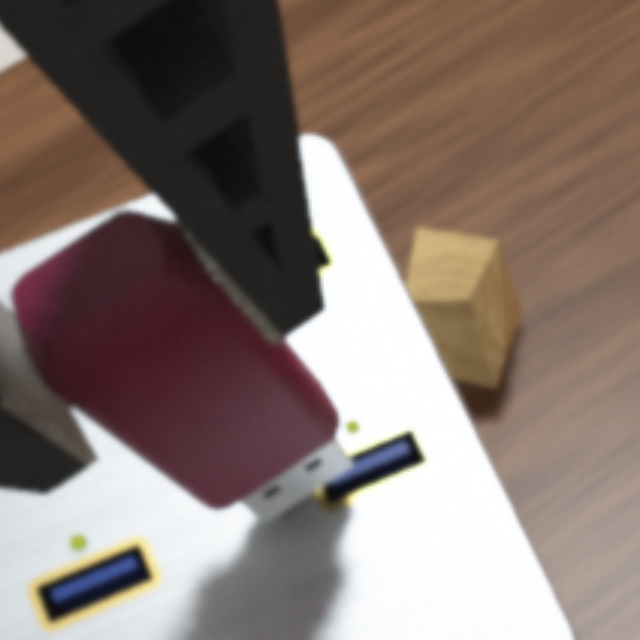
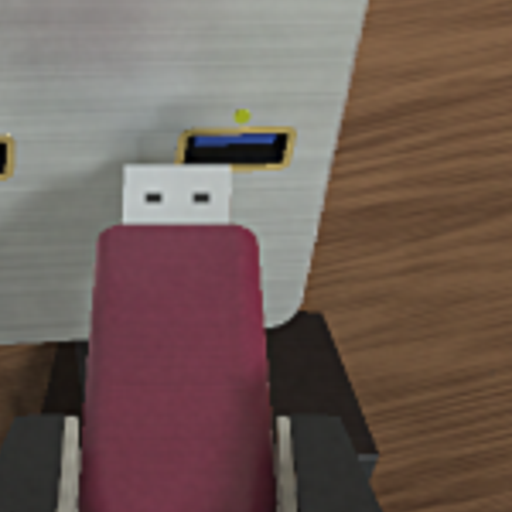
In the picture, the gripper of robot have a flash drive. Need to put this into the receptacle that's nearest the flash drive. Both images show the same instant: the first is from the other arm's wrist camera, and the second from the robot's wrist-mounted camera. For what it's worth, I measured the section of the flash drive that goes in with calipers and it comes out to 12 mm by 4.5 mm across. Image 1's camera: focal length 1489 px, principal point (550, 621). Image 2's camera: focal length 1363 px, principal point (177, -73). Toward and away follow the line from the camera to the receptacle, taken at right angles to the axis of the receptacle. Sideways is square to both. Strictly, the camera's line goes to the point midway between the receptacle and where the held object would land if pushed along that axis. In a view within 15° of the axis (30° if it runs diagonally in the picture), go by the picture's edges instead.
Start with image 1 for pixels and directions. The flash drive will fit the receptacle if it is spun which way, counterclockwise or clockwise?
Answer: clockwise

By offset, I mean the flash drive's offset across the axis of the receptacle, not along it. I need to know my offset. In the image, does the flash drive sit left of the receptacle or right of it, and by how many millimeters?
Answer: Left of it, 7.9 mm

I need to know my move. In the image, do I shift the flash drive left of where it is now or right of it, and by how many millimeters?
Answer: Right of it, 7.9 mm

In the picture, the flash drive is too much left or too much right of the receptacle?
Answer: Too much left

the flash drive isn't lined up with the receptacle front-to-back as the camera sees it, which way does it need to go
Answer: back, away from the camera

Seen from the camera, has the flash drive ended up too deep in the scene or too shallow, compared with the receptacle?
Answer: Too shallow

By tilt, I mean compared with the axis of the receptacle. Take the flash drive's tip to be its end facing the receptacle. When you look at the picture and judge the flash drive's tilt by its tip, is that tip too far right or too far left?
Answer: The tip is too far right.

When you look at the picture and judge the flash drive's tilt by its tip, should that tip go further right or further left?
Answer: The tip should go further left.
